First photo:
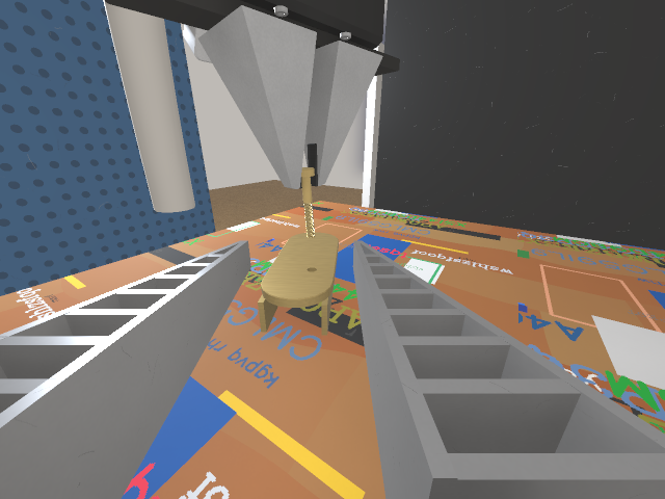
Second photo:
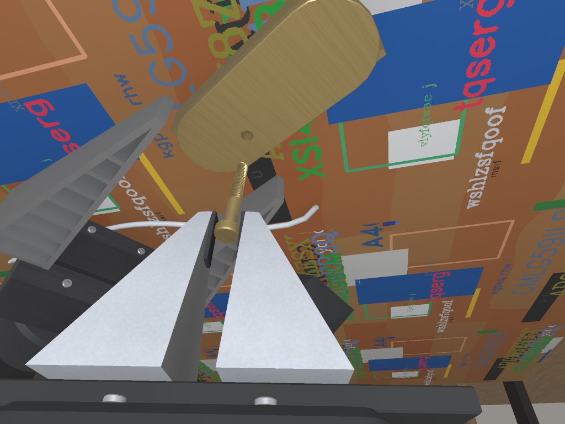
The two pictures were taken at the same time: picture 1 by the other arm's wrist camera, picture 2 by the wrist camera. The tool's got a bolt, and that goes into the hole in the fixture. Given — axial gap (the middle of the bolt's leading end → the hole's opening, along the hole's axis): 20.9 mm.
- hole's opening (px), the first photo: [311, 269]
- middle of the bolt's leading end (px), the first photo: [310, 236]
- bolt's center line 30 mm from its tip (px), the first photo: [306, 182]
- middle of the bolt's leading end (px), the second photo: [242, 166]
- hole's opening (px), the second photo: [247, 135]
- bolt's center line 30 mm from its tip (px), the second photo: [230, 220]
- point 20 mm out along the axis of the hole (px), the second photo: [243, 164]
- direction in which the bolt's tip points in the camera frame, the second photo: [0.08, -0.75, 0.66]
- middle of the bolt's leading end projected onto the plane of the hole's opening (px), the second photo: [246, 135]
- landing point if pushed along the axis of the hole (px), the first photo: [311, 269]
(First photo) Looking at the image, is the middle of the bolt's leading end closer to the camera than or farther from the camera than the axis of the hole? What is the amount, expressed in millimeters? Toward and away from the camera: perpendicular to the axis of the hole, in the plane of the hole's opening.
closer, 0.1 mm
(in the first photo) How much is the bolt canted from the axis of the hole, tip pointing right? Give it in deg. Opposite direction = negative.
3.4
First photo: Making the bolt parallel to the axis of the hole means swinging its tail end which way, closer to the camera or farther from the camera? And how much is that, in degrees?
farther, 1.5°
